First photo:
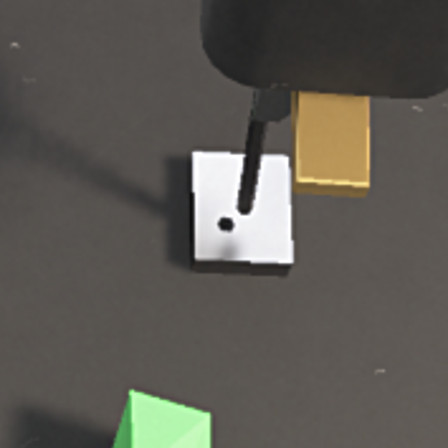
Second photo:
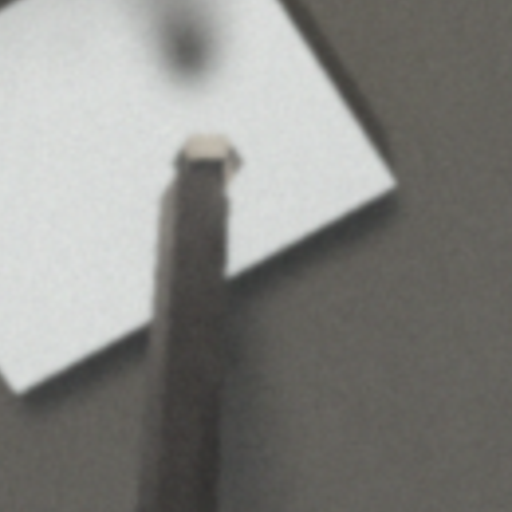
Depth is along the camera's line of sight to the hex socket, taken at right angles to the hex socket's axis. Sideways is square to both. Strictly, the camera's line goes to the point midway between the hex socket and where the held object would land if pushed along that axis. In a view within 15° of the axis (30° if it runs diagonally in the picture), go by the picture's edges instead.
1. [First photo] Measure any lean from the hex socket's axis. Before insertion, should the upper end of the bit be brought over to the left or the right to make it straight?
right
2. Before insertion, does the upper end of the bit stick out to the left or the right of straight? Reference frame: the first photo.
left
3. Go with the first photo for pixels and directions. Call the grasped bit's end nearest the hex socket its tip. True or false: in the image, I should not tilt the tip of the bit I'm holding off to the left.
False
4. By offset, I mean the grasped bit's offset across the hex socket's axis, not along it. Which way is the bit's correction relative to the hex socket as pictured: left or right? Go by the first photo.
Left
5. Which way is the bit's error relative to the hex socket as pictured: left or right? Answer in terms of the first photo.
Right
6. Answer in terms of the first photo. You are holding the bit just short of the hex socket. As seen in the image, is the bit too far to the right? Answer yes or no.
Yes
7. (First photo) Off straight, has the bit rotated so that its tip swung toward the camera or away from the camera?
Toward the camera
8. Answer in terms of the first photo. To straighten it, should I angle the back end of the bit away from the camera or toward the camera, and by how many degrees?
Toward the camera, 4 degrees
